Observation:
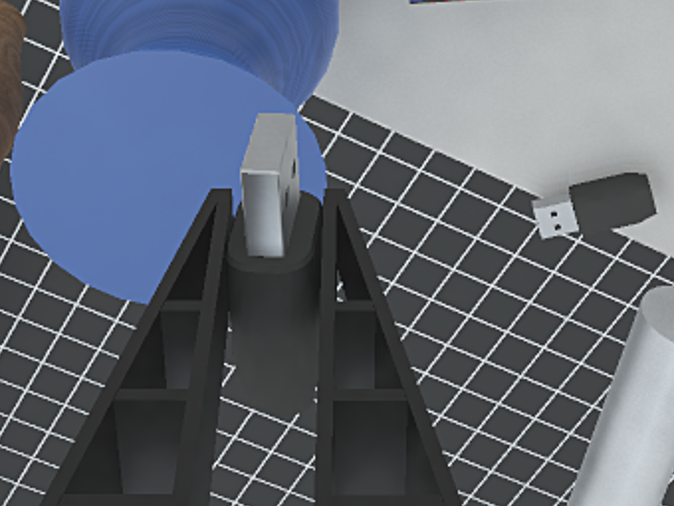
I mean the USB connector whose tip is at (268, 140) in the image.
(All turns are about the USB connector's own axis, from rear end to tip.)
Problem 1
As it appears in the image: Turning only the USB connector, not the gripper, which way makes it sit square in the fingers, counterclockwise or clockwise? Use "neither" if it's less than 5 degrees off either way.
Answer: Counterclockwise
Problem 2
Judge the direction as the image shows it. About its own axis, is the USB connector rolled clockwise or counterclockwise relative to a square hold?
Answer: Clockwise
